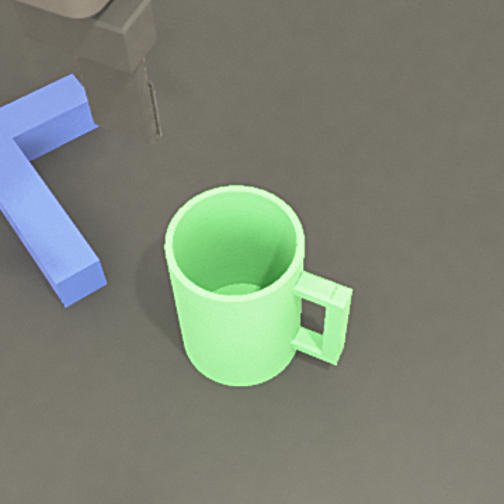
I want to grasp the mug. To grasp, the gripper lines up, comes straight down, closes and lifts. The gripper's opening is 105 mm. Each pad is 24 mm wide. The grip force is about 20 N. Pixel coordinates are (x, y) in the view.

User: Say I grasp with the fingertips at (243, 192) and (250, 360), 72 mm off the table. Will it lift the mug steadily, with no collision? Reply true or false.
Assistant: true
